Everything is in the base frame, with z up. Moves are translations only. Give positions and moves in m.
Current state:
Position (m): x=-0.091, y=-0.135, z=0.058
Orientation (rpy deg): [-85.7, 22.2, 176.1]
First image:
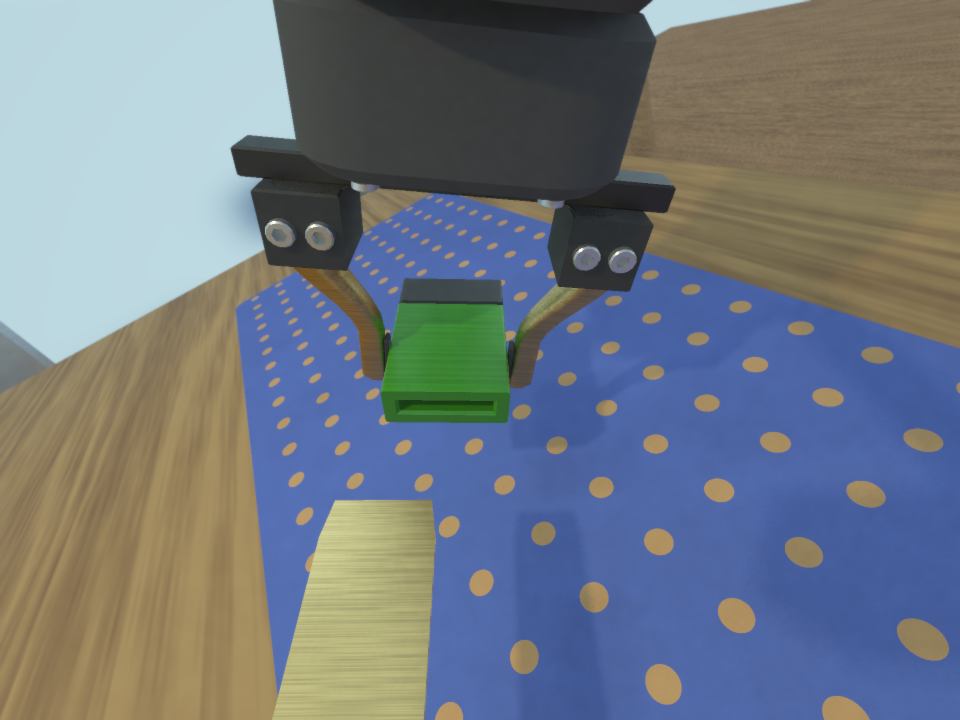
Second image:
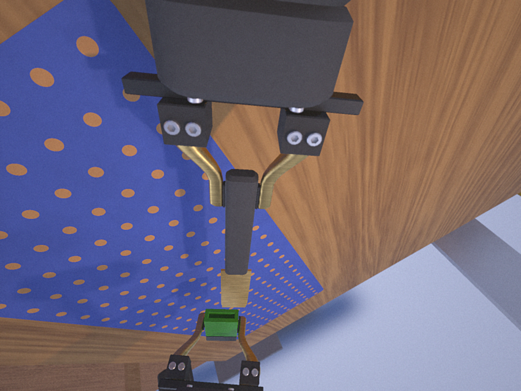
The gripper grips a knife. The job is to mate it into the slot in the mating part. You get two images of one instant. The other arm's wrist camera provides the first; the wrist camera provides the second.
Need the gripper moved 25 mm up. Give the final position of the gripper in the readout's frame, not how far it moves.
x=-0.091, y=-0.135, z=0.083
